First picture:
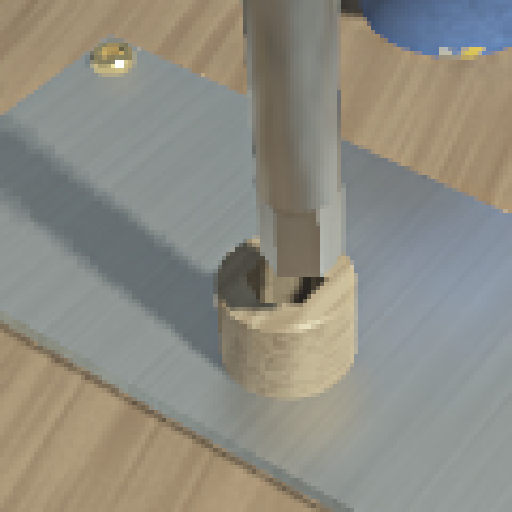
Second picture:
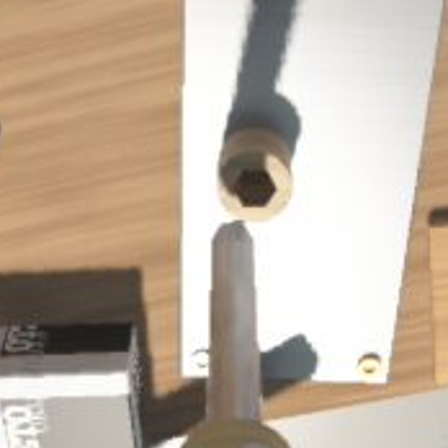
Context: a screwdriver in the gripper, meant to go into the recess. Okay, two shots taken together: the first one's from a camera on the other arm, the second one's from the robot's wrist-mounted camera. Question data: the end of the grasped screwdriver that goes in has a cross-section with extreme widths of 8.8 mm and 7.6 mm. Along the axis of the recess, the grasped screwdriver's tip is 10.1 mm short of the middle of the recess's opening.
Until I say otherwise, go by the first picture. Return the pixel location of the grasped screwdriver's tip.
(302, 255)
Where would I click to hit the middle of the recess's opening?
(285, 277)
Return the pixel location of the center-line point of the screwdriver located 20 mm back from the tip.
(295, 104)
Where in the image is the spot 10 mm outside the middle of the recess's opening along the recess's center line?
(281, 212)
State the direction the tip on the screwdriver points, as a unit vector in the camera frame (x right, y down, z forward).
[0.00, 0.75, 0.66]
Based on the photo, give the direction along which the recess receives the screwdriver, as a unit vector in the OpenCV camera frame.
[0.00, 0.74, 0.68]
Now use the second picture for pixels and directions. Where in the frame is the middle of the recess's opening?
(254, 188)
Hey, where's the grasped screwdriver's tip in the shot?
(232, 237)
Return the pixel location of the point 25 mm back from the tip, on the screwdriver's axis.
(233, 299)
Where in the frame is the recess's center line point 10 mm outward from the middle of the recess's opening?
(255, 210)
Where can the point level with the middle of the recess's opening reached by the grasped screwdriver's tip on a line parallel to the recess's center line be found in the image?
(232, 214)
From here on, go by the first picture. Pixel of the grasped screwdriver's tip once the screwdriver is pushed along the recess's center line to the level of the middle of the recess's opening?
(304, 322)
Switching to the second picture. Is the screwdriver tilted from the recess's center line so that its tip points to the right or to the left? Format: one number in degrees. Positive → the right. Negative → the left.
-1
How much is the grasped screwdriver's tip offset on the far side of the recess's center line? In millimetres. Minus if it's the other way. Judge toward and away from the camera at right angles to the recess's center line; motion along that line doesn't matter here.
5.6
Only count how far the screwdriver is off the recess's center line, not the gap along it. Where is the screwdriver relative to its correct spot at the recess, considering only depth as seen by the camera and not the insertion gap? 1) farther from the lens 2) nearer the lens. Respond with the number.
1
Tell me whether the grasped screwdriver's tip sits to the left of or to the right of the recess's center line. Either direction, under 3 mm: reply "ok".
left
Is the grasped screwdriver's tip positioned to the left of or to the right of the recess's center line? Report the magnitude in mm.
left, 4.6 mm
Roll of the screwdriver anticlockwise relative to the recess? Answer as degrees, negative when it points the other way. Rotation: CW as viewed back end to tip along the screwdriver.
3
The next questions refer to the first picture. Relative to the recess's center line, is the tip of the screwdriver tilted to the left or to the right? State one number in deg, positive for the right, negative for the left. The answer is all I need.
0
